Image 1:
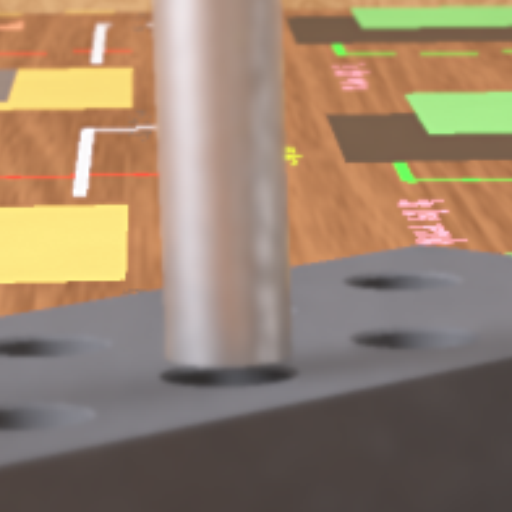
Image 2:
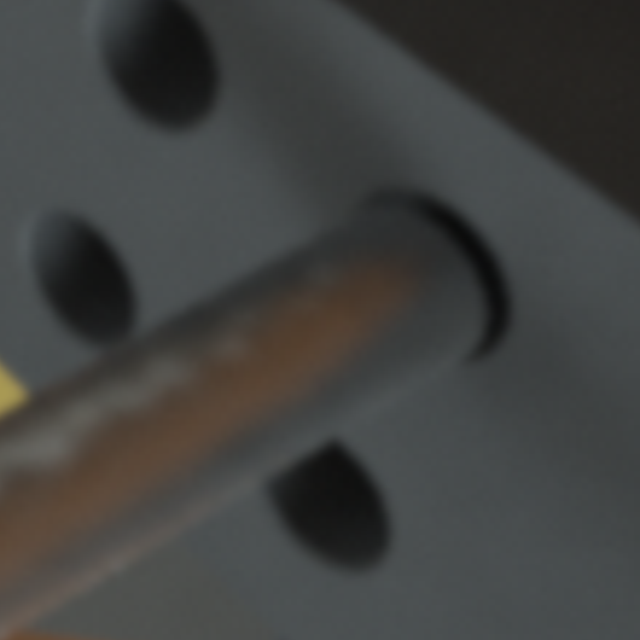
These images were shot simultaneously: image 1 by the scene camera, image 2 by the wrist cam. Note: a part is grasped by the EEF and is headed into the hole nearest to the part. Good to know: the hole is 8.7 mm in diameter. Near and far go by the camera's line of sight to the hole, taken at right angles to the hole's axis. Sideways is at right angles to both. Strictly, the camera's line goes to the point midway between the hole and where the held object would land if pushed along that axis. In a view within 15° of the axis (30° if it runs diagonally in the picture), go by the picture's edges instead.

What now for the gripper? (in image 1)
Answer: It's lined up and straight, so slide it straight in.
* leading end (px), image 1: (229, 355)
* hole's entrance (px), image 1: (229, 374)
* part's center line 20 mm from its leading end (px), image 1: (218, 53)
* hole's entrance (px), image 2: (426, 274)
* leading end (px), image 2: (408, 284)
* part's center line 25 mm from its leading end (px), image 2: (22, 510)
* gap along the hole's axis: 1.3 mm
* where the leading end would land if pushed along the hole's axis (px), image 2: (427, 273)
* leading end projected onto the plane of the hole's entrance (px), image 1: (230, 374)
